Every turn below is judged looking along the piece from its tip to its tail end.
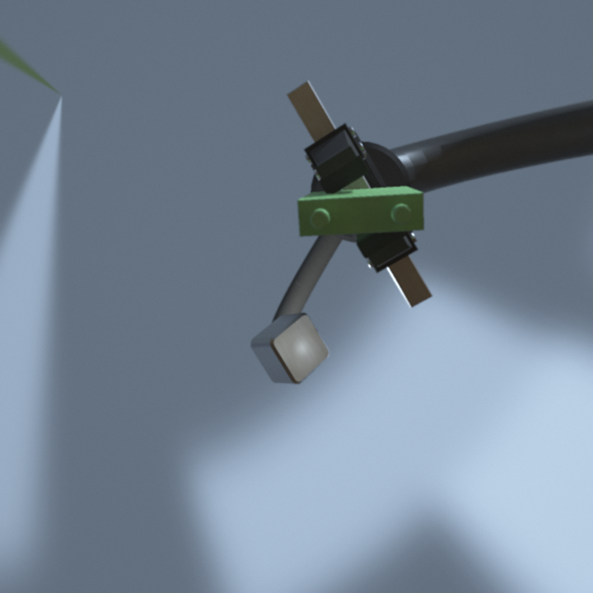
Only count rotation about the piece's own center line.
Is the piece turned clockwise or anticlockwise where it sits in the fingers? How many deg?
27.8° clockwise
